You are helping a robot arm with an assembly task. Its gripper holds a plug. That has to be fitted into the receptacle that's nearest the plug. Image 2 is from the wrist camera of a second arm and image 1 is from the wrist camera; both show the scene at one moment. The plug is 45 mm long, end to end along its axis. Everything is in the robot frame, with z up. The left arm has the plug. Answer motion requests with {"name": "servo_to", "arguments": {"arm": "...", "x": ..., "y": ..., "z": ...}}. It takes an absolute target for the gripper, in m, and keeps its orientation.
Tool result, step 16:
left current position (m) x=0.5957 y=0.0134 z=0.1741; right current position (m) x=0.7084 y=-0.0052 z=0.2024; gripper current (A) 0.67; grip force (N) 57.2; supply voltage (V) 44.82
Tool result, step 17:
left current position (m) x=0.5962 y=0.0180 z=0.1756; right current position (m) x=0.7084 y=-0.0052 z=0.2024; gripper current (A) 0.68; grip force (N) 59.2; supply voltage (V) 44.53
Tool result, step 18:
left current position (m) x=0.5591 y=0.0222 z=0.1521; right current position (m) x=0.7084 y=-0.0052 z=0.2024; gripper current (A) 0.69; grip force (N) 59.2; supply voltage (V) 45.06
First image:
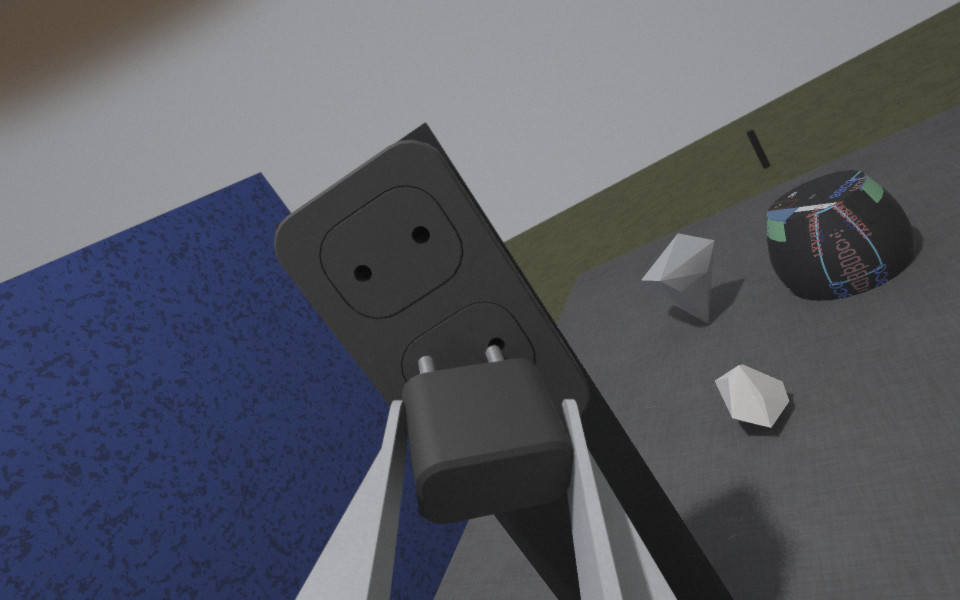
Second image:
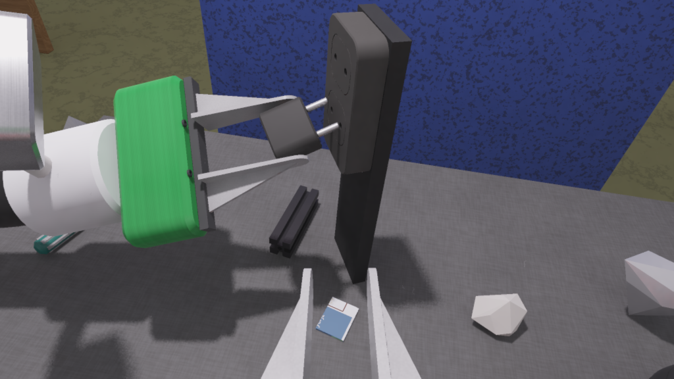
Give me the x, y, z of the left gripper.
x=0.5591 y=0.0222 z=0.1521
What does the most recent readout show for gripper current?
0.69 A
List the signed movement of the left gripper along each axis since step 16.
x=-0.0366 y=0.0088 z=-0.0220
